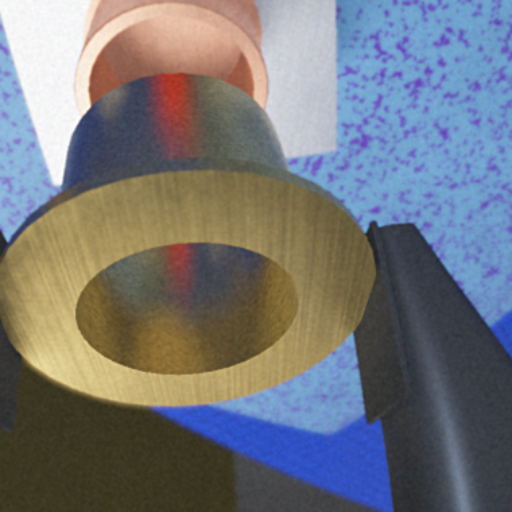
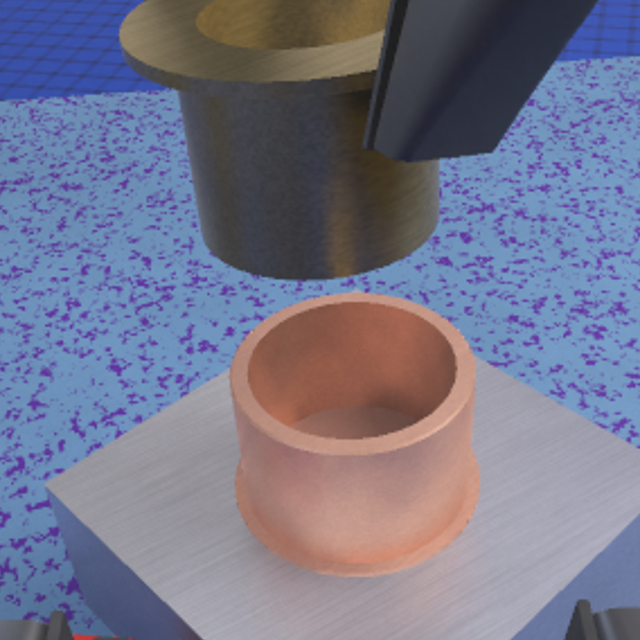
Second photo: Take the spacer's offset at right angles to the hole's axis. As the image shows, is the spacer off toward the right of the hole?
No
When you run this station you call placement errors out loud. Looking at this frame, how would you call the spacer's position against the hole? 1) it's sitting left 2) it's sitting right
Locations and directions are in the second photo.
1
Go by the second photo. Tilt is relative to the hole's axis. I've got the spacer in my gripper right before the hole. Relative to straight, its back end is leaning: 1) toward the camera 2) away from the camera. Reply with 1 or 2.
2
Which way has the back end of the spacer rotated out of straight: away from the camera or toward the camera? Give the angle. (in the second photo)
Away from the camera, 3.4°
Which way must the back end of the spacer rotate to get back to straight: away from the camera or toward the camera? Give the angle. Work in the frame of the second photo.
Toward the camera, 3.4°
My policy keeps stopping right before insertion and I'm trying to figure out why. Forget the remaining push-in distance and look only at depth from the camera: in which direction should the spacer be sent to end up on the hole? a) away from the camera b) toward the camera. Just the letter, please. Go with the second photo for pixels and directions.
a
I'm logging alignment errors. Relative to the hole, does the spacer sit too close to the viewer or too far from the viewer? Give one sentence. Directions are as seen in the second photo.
It sits too close to the viewer.
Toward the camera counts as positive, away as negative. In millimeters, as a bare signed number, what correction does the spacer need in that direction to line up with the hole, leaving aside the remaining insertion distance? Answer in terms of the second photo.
-1.5
